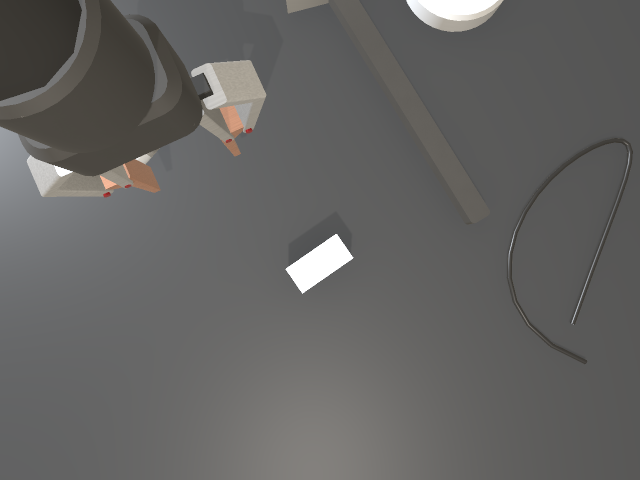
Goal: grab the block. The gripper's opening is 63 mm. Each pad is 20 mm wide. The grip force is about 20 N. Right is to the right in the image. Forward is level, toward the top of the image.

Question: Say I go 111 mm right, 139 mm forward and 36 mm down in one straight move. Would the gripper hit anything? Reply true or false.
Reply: true
